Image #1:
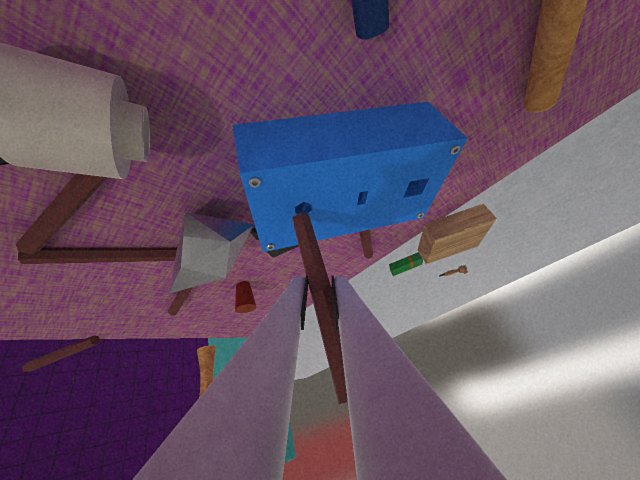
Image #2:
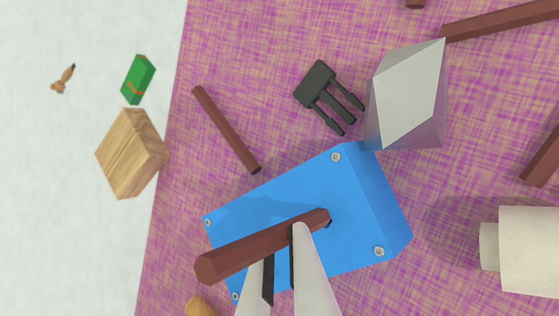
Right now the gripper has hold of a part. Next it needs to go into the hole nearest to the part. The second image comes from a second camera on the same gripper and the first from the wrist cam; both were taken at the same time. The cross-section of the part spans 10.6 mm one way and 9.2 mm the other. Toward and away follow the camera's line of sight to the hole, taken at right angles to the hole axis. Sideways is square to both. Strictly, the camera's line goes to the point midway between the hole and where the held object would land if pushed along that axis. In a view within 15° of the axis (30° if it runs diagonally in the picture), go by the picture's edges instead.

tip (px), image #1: (300, 218)
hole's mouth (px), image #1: (304, 209)
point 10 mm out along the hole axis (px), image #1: (308, 222)
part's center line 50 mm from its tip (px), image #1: (324, 302)
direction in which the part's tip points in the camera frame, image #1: [-0.25, -0.80, 0.55]
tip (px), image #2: (322, 216)
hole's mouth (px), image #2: (322, 219)
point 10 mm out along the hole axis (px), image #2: (314, 223)
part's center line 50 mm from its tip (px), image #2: (269, 240)
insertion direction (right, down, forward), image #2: [0.55, -0.07, 0.83]
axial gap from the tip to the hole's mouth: 5 mm
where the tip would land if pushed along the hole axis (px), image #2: (326, 214)
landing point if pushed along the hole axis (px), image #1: (298, 212)
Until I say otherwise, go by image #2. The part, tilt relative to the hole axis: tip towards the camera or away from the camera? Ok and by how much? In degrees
away, 1.4°
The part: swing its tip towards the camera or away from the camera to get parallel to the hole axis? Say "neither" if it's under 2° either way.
neither
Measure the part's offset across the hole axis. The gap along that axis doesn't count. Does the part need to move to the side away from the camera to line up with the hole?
Yes
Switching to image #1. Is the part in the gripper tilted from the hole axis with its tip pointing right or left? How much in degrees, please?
right, 1.4°
